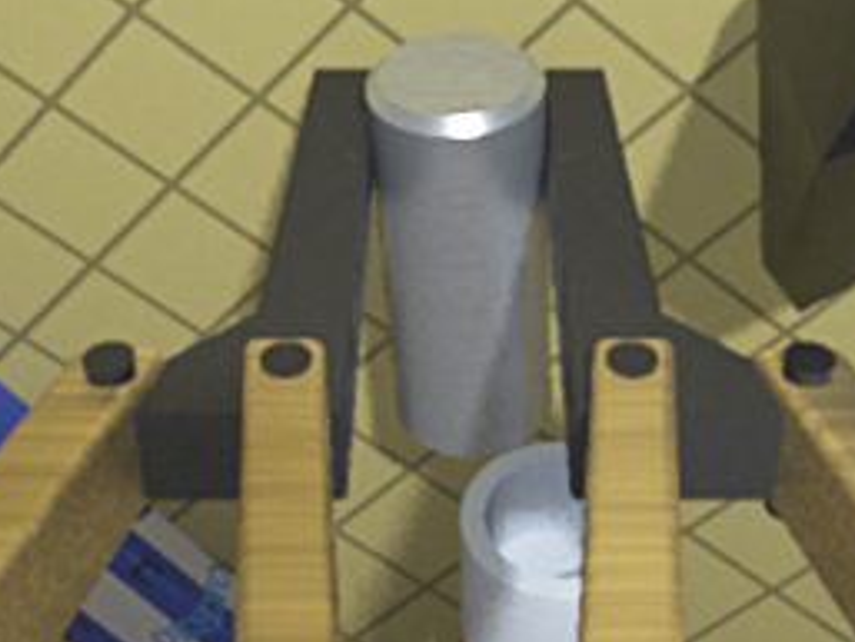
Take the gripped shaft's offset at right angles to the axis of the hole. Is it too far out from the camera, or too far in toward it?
Too far in toward the camera, 1 mm.
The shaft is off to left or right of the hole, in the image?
Left
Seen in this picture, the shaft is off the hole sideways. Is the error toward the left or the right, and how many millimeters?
Toward the left, 11 mm
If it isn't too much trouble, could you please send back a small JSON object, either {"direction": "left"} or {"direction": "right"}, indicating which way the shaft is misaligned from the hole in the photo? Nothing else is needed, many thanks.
{"direction": "left"}
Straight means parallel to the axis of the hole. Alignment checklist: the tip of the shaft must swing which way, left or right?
left
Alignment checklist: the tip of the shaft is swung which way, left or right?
right
